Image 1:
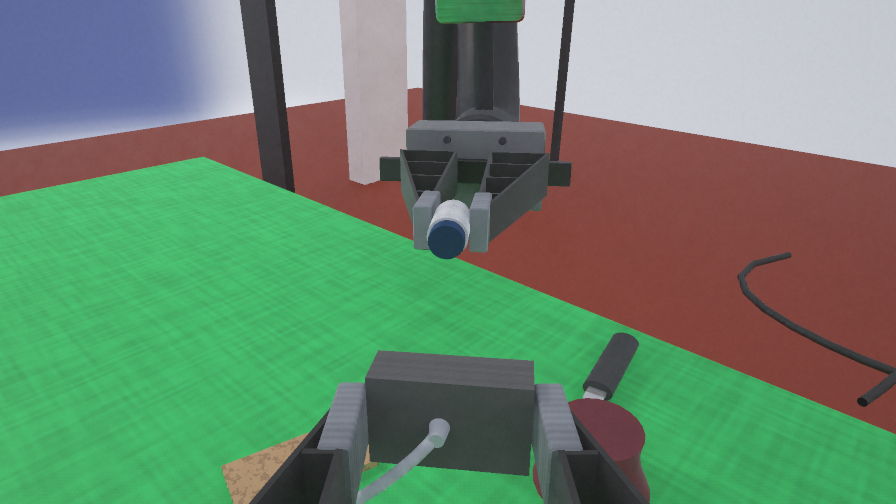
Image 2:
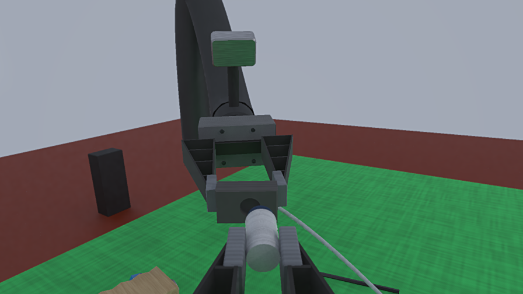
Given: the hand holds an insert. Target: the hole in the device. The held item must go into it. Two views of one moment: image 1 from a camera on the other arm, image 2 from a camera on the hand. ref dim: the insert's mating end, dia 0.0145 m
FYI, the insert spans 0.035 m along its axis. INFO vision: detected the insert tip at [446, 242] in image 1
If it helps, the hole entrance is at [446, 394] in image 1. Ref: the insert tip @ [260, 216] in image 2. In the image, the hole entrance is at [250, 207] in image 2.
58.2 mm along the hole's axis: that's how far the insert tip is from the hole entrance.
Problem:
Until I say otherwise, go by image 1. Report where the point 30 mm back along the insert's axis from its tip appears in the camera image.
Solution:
[452, 219]
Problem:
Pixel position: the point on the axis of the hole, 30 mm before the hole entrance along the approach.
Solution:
[457, 345]
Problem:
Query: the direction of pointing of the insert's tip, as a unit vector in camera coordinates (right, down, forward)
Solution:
[-0.09, 0.35, -0.93]
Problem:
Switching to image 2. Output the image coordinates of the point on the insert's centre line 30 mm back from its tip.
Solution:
[262, 251]
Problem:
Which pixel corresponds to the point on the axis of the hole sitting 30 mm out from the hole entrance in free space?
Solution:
[248, 230]
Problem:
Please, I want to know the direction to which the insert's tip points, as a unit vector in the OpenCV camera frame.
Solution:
[-0.04, -0.33, 0.94]
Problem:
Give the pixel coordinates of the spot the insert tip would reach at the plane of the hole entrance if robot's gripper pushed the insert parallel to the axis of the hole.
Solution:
[260, 172]
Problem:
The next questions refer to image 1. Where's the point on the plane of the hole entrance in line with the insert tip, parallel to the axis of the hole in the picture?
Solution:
[419, 308]
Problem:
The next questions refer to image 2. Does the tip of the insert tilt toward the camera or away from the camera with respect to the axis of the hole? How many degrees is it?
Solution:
0 degrees
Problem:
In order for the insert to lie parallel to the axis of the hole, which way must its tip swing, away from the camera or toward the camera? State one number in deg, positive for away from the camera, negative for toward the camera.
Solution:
0
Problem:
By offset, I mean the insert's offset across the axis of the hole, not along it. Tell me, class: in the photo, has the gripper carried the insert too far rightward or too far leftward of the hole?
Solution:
It has carried it too far rightward.
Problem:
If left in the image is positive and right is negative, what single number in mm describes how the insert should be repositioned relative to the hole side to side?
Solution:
+7 mm
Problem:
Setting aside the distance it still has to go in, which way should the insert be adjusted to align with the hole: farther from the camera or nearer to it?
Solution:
Farther
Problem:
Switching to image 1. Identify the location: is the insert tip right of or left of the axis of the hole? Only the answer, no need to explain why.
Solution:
Left
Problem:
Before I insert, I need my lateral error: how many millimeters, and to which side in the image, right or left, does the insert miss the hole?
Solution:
15 mm, left
